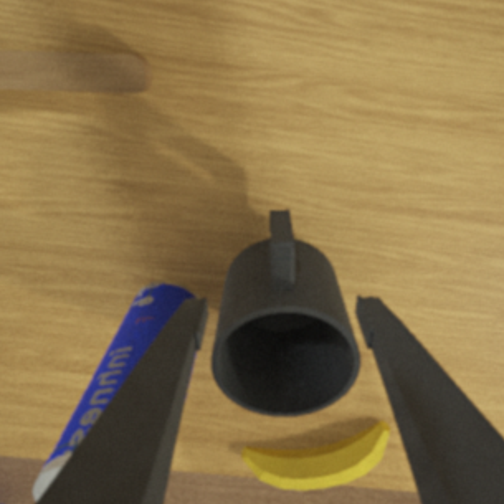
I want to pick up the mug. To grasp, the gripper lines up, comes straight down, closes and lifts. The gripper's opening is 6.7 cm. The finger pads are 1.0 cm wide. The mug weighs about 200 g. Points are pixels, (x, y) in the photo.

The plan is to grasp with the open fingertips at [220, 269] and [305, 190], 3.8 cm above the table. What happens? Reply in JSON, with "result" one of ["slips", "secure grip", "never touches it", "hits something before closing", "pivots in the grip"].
{"result": "slips"}
